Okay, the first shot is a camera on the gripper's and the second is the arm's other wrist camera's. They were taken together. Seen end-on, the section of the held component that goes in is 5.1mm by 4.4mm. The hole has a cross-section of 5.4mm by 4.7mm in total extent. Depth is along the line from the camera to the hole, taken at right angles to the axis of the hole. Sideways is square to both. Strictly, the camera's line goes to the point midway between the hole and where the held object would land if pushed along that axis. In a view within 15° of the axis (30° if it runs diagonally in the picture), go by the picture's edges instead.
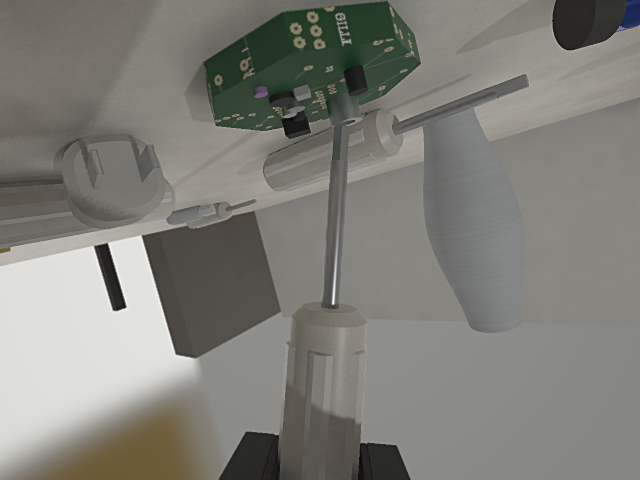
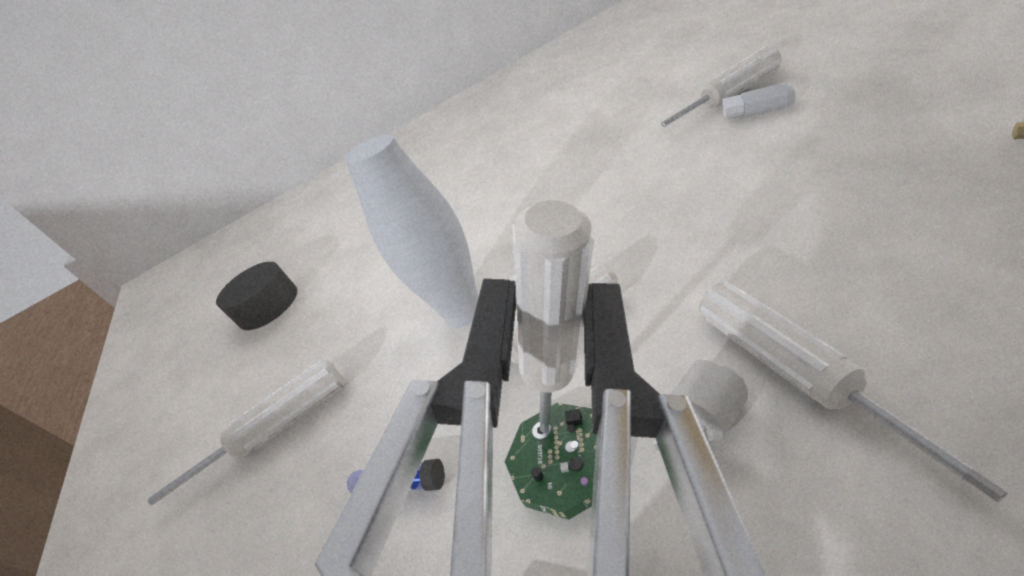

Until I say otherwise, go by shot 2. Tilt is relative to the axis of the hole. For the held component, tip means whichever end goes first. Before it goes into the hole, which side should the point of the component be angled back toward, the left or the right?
It should be angled back toward the right.
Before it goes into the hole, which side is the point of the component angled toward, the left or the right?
It's angled toward the left.
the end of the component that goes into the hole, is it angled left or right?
left
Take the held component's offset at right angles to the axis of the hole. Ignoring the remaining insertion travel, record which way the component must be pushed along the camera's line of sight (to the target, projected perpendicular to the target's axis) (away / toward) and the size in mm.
Away, 0.9 mm
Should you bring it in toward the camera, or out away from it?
Out away from it
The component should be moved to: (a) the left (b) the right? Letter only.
a
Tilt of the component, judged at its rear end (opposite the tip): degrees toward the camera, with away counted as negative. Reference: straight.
14.2°
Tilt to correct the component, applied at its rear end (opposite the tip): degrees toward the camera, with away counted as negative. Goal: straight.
-14.2°
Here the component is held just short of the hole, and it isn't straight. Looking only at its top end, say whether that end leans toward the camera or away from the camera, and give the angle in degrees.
Toward the camera, 14.2°
